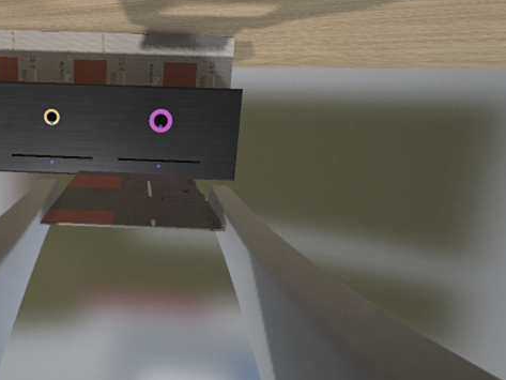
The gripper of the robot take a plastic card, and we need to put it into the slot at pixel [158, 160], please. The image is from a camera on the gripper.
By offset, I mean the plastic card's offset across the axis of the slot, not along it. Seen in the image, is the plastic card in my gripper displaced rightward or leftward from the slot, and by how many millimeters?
Leftward, 15.0 mm

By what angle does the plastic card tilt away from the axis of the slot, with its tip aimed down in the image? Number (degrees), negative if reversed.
0.0

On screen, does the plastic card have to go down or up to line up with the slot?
Down

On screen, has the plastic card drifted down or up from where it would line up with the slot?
Up

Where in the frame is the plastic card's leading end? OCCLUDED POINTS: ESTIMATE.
[134, 173]

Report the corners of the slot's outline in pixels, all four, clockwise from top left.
[119, 158], [198, 161], [198, 163], [119, 160]

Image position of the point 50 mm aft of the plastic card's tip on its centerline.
[133, 197]

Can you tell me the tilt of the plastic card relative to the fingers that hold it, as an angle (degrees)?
7.6 deg

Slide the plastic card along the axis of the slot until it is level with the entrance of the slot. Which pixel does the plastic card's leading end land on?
[136, 151]
